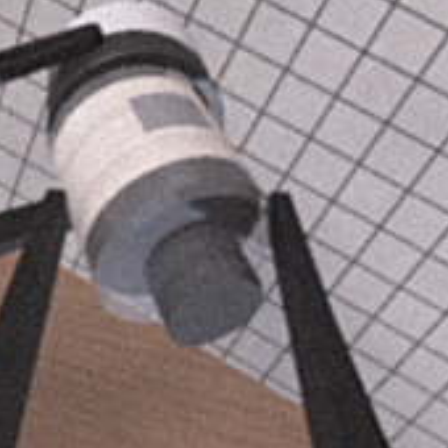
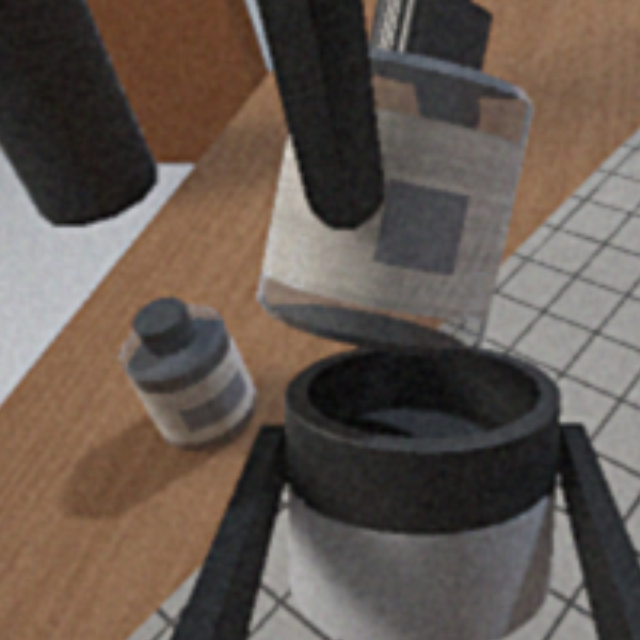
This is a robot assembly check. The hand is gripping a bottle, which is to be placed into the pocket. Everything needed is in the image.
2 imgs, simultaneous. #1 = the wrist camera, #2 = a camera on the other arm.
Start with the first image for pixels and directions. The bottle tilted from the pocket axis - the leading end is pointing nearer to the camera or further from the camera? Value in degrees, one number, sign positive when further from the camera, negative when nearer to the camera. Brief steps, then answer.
If it were straight, the bottle would be seen about 32° from end-on
It's seen about 42° from end-on
Its tail end leans 42 - 32 = 10° further from the camera, so its leading end points nearer to the camera
Answer: -10

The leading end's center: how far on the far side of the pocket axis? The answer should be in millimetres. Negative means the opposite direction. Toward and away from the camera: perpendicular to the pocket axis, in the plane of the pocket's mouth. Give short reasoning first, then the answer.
The first image: leading end at [125, 127], pocket at [137, 131]
The second image: leading end at [369, 328], pocket at [424, 386]
Let g be the gap along the axis, d the offset away from the first image's camera, and s the offset to the right in the first image
s ≈ -3.1 mm
In the first image it looks -1.7 mm out along the axis: 0.54 g + 0.84 d + 0.01 s = -1.7
In the second image it looks 10.2 mm out along the axis: 0.92 g - 0.07 d + 0.37 s = 10.2
Solving: g = 11.6 mm, d = -9.5 mm
Answer: -9.5

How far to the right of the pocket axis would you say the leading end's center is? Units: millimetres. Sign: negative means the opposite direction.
-3.1

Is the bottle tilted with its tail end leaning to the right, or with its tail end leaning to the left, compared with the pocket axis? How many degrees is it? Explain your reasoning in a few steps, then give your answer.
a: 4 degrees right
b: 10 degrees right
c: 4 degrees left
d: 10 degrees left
Leading end at [125, 127]
50 mm back along its center line: [200, 278]
If it were straight, that would be at [150, 265]
The difference has a component of 46.8 px to the right
At about 5.12 px/mm, that's 46.8 / 5.12 = 9.1 mm
Its tail end leans asin(9.1 / 50) = 10° that way, so its leading end points to the left
Answer: b
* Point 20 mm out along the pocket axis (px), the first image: [146, 173]
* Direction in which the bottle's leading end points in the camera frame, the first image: [-0.37, -0.52, 0.77]
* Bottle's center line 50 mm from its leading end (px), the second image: [427, 49]
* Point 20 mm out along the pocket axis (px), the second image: [425, 281]
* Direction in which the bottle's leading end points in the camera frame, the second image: [-0.21, 0.98, 0.07]
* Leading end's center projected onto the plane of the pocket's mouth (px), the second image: [369, 388]
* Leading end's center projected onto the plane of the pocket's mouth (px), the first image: [121, 105]

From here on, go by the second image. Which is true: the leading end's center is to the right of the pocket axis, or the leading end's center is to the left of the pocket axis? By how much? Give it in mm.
Left, 9.9 mm

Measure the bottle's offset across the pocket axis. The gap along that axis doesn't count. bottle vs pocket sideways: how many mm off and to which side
9.9 mm, left

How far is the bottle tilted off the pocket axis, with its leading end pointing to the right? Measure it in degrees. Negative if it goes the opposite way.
-11

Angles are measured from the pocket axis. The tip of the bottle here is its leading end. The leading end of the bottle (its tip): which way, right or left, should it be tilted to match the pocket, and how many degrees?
Right, 11°
